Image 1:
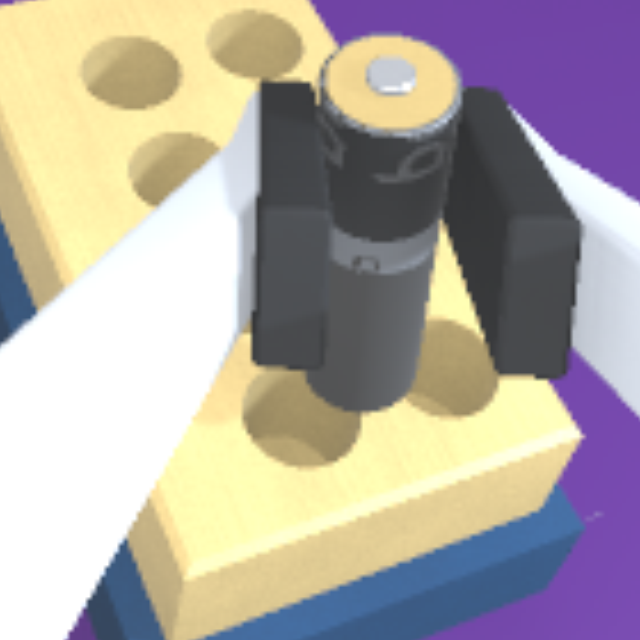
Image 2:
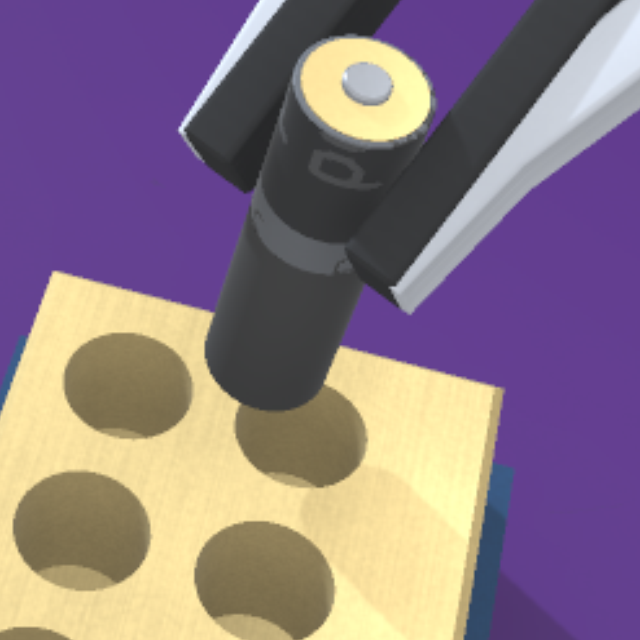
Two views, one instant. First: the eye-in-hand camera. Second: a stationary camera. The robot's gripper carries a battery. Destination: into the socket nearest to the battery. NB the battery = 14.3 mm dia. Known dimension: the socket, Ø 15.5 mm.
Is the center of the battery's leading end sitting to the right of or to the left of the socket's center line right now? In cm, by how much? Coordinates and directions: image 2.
Left, 0.6 cm
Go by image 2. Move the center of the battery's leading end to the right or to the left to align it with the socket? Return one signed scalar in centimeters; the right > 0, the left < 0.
0.6
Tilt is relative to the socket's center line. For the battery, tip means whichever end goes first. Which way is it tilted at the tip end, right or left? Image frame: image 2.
left
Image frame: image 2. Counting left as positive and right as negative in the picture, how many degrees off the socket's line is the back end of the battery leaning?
-5°
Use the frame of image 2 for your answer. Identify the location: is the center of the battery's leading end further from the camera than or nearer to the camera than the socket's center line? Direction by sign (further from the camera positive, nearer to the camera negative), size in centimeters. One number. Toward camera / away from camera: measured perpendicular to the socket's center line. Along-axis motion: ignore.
0.1
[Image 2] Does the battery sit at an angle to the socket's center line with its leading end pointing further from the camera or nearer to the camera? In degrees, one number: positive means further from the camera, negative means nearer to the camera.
4
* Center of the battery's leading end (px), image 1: (359, 364)
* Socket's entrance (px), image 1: (301, 413)
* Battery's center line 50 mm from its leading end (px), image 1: (390, 81)
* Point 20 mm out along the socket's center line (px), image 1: (326, 326)
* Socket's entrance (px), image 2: (300, 431)
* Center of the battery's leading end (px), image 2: (265, 358)
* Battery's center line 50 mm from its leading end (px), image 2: (365, 88)
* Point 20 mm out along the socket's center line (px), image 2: (324, 325)
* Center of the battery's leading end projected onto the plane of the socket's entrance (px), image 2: (254, 411)
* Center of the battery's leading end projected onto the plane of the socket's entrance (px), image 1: (345, 406)
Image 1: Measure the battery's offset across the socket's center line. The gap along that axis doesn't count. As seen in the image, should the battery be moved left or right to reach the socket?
Left
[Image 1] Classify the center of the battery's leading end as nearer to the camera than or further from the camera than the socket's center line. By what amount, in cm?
Further, 0.3 cm
